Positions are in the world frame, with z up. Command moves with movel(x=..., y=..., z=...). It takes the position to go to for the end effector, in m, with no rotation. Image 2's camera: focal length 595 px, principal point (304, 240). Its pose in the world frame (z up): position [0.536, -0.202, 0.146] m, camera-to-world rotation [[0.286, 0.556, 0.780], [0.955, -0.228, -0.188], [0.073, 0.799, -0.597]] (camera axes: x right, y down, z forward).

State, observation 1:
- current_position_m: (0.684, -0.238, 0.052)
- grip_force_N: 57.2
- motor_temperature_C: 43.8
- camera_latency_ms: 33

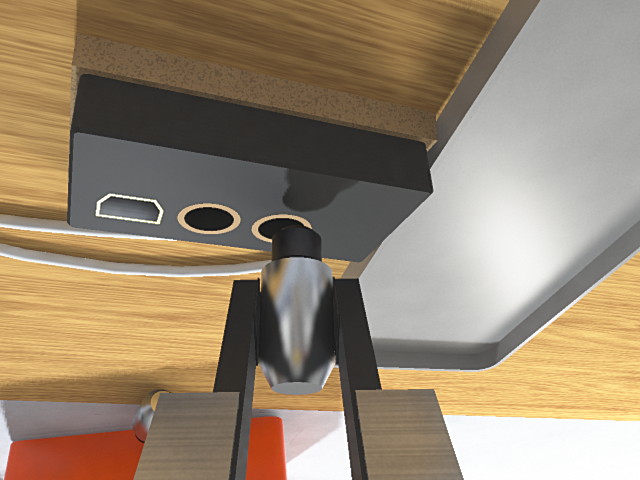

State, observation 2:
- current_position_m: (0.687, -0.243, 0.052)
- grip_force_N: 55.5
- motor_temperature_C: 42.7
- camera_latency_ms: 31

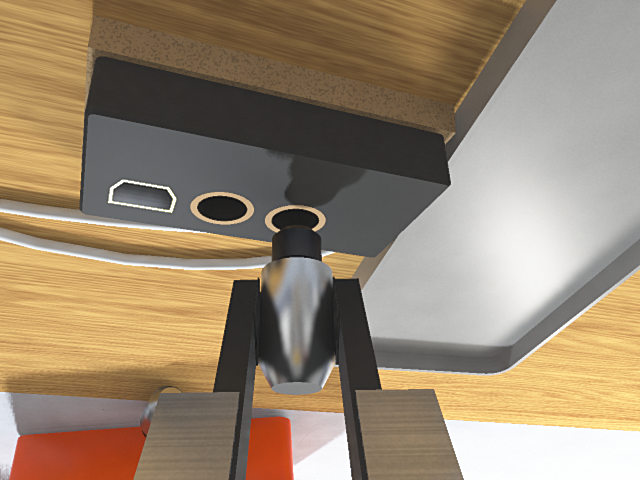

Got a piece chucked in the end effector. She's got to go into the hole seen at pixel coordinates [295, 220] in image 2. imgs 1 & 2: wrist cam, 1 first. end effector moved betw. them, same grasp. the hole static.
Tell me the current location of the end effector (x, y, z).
(0.687, -0.243, 0.052)
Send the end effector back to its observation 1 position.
movel(x=0.684, y=-0.238, z=0.052)
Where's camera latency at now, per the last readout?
31 ms
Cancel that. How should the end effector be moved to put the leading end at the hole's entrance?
movel(x=0.691, y=-0.244, z=0.044)
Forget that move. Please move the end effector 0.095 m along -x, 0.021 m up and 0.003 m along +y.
movel(x=0.592, y=-0.240, z=0.073)
